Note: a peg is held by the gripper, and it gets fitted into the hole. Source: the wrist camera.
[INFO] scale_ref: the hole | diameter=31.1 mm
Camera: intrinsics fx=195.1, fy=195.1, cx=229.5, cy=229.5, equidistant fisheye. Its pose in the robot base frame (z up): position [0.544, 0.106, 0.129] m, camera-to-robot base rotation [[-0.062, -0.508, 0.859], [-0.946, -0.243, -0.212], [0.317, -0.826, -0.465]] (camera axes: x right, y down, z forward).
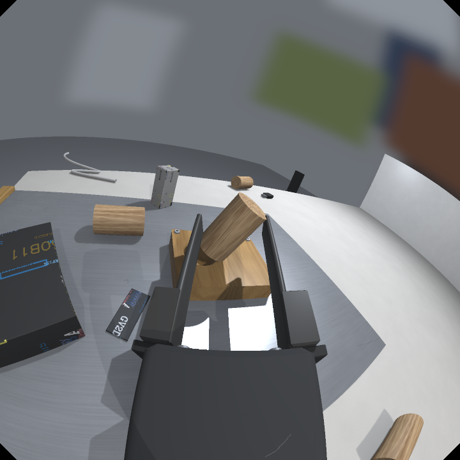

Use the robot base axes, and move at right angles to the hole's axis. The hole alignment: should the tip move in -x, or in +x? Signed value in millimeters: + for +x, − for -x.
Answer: 0.8

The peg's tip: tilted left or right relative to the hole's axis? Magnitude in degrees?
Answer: Left, 22°

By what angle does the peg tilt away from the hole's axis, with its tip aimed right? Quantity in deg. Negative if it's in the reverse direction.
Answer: -22

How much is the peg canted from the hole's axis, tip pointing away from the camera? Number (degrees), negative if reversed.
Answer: -2

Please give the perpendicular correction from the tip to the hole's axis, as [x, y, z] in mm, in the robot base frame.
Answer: [0.8, 9.0, 0.0]

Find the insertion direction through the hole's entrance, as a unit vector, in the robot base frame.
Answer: [0.00, 0.00, -1.00]

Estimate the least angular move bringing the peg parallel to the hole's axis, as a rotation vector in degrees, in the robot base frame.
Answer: [-22, 1, 0]

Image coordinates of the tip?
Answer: (212, 247)

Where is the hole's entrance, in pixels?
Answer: (200, 253)

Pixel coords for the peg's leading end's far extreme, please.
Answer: (214, 239)

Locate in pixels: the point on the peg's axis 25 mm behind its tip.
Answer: (230, 229)

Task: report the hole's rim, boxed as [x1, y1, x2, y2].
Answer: [183, 243, 216, 264]

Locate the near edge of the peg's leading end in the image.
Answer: (209, 257)

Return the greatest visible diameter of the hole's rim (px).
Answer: 33 px

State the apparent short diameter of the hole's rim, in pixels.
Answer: 20 px

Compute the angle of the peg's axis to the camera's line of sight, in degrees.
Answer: 61°

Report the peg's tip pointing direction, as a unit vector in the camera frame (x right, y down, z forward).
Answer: [-0.65, 0.67, 0.37]

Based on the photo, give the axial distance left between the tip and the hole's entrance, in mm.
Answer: 9.6 mm

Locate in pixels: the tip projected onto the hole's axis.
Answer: (202, 245)

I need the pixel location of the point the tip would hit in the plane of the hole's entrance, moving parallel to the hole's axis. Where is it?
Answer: (209, 255)
